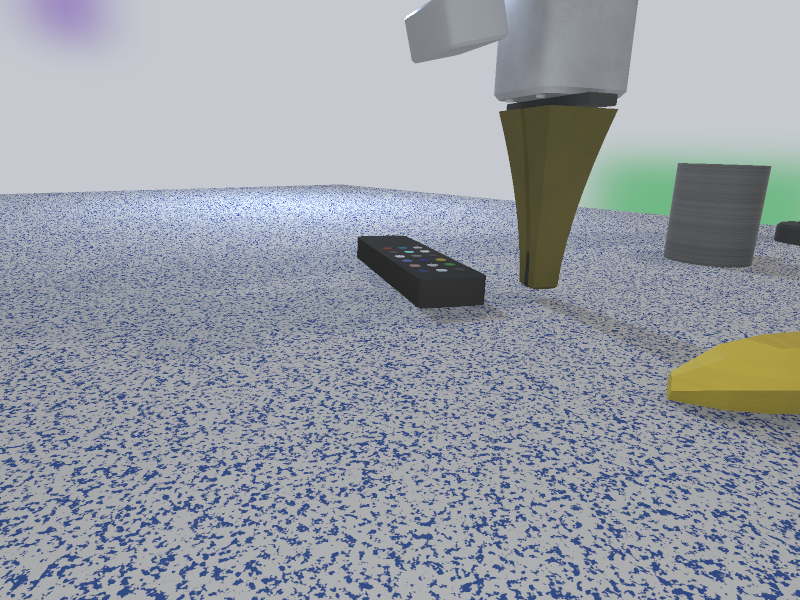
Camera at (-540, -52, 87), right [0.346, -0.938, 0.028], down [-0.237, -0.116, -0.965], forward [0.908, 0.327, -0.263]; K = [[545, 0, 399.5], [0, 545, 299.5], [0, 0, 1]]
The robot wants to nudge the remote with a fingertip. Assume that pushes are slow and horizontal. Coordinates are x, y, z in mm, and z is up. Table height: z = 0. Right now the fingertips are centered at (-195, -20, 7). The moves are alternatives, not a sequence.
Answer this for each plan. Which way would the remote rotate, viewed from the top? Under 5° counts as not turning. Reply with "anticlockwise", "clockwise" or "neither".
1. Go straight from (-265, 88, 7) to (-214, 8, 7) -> anticlockwise
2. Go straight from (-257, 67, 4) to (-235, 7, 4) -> anticlockwise
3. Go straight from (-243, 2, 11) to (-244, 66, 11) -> clockwise
